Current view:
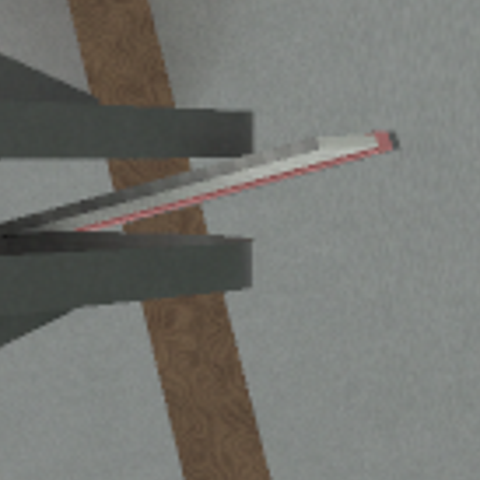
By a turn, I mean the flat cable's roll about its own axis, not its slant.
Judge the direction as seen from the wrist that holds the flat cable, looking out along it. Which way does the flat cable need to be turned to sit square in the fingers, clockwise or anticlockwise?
clockwise
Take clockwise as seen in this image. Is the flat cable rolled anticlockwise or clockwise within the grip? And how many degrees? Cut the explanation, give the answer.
anticlockwise, 16 deg
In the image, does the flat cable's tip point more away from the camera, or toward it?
away
